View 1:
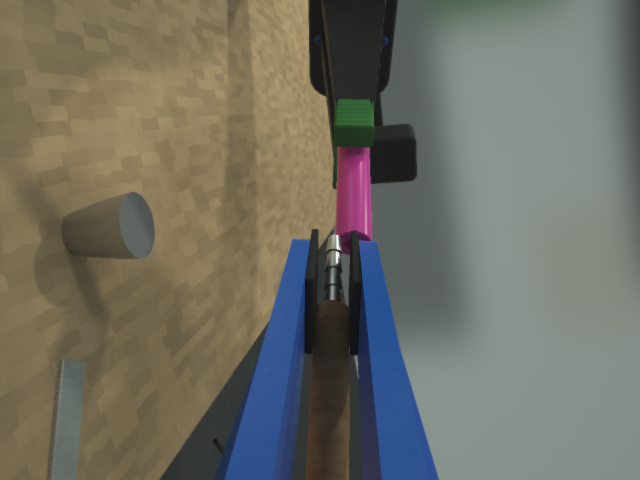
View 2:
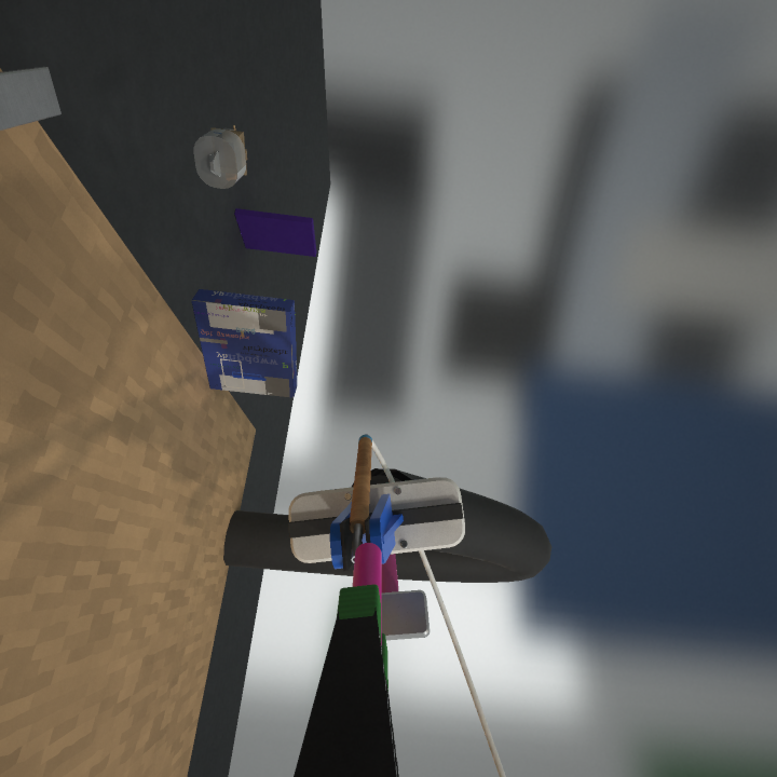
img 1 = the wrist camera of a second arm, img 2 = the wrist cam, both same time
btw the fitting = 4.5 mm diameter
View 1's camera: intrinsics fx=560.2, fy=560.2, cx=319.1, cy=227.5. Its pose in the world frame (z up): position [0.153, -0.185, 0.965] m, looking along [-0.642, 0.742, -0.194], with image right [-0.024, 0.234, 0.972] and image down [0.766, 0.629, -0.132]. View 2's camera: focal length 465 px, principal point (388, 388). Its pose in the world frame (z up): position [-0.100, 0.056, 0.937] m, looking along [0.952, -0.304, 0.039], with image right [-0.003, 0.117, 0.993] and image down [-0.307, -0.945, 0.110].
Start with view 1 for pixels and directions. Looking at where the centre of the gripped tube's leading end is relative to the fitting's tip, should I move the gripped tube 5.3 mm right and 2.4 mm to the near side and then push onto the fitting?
No. That move goes the wrong way. Shift the gripped tube 5.3 mm left and 2.4 mm to the near side. Then guide it straight on.
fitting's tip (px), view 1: (334, 238)
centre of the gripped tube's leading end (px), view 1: (353, 244)
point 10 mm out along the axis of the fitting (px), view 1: (335, 212)
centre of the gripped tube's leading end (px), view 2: (368, 553)
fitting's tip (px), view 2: (355, 559)
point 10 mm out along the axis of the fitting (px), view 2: (354, 576)
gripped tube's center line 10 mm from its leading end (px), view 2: (367, 569)
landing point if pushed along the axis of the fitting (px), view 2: (368, 553)
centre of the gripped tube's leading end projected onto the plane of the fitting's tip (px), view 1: (353, 244)
